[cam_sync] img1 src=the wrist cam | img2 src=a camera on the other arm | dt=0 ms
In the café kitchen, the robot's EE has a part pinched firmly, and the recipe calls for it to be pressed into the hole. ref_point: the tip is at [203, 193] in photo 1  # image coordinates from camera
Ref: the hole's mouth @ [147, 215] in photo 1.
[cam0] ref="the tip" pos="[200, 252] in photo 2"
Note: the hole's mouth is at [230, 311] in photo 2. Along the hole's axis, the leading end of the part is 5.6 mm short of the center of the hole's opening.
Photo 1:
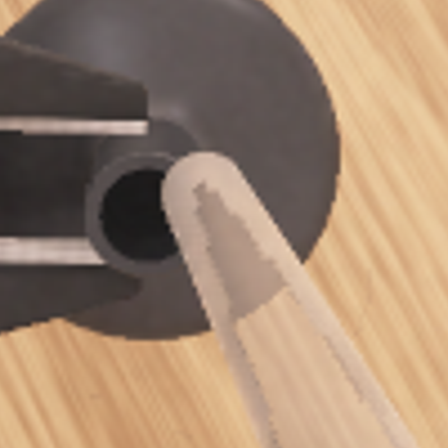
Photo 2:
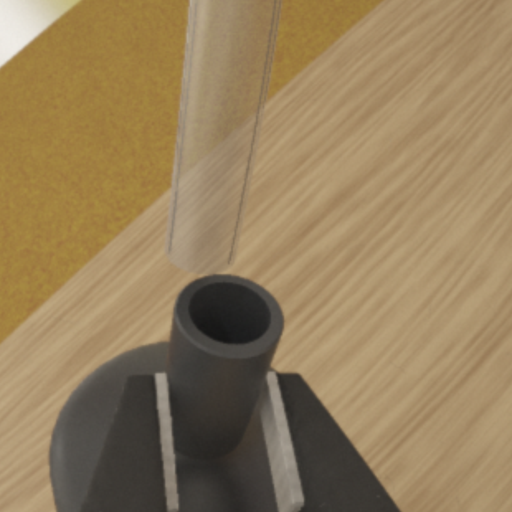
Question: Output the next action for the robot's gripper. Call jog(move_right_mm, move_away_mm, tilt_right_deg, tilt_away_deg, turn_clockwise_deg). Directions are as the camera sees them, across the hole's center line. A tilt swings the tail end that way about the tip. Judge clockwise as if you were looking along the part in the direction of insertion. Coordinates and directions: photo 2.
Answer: jog(6.2, -5.5, 0, -6, 0)

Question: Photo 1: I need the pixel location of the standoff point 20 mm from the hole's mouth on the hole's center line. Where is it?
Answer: [146, 250]

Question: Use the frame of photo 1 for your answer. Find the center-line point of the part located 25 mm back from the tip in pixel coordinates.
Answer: [230, 244]

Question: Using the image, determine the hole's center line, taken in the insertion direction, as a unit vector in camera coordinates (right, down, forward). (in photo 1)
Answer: [0.05, -0.33, 0.94]

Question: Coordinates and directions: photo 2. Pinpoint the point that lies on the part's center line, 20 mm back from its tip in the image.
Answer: [219, 130]

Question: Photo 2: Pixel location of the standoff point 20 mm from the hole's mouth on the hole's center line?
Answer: [254, 205]

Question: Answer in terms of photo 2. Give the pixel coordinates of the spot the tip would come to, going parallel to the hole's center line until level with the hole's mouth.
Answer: [195, 278]

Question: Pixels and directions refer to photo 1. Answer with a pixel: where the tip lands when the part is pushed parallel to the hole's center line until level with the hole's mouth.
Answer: [202, 185]
